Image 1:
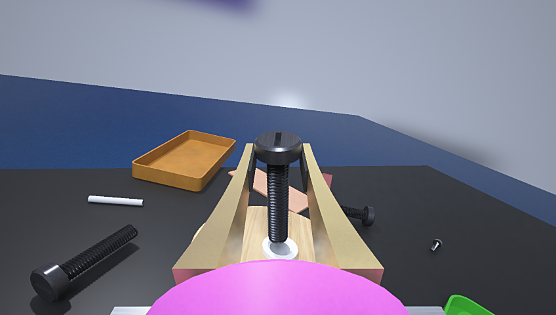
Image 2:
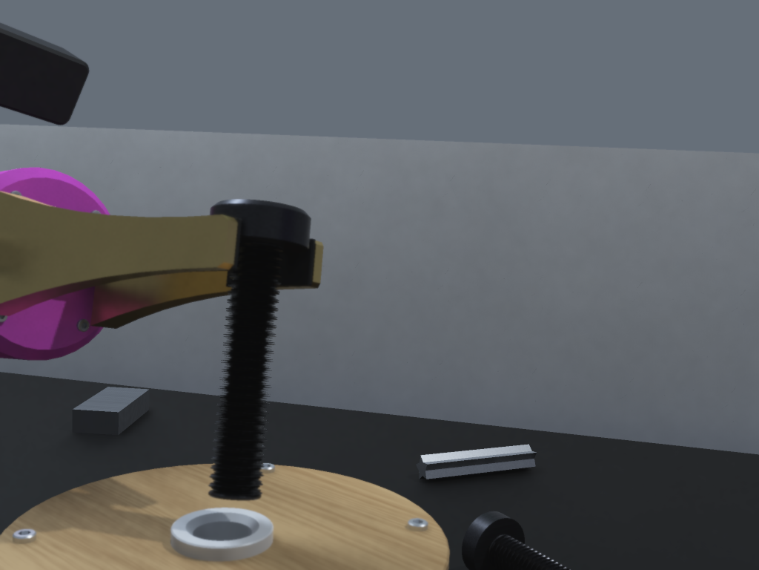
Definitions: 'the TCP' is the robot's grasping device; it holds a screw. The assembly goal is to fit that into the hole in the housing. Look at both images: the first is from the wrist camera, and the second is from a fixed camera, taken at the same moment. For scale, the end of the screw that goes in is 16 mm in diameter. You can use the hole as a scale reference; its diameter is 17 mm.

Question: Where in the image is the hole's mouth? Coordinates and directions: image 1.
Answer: x=280, y=246
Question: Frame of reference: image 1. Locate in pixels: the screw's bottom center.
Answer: x=278, y=236
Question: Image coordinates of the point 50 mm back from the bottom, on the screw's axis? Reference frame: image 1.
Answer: x=278, y=184
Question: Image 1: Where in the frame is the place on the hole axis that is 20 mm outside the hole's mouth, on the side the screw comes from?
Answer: x=285, y=225
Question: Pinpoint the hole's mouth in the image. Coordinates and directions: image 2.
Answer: x=222, y=526
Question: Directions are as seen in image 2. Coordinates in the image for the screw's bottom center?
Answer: x=234, y=496
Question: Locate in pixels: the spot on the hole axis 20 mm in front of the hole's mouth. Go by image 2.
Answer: x=224, y=458
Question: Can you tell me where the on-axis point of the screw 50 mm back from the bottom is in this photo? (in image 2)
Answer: x=250, y=325
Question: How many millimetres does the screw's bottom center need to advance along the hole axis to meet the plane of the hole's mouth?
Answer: 8.0 mm
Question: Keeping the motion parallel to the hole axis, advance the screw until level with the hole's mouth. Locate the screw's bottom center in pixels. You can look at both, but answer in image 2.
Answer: x=233, y=523
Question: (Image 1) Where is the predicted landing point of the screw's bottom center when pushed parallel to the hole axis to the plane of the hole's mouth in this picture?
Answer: x=276, y=244
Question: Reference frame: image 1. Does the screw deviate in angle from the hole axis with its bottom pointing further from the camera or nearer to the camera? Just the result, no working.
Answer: Further
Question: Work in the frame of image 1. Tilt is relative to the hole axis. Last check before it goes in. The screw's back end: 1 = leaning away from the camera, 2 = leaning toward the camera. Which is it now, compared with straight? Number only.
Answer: 2
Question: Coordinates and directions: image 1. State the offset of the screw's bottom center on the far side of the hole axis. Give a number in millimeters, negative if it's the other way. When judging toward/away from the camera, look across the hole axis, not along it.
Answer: 0.1
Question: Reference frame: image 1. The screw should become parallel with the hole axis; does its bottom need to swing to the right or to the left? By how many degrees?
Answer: Left, 10°
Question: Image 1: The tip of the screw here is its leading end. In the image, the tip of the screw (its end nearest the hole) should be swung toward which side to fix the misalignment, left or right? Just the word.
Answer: left
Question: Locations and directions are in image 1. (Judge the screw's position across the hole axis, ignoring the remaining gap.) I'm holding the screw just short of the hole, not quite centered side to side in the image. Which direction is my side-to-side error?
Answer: Leftward.
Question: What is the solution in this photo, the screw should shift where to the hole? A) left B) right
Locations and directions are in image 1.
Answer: B
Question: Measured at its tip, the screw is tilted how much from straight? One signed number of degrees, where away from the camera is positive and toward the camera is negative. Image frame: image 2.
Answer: -13°
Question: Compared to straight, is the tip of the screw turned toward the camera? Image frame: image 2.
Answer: Yes
